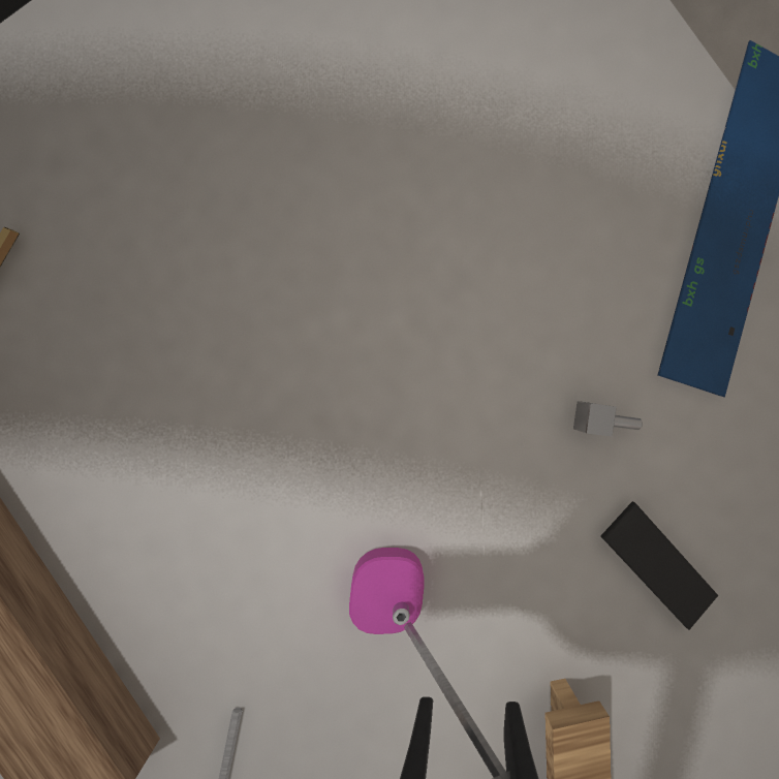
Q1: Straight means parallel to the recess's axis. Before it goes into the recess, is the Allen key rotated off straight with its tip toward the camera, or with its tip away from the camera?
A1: It's rotated with its tip toward the camera.
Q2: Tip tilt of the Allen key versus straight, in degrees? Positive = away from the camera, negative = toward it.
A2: -3°
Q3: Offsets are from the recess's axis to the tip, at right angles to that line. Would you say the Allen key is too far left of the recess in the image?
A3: No
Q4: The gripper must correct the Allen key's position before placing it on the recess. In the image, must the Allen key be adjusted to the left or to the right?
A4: To the left
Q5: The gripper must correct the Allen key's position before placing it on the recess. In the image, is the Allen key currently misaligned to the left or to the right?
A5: To the right
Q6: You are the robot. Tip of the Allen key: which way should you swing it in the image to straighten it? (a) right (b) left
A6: a
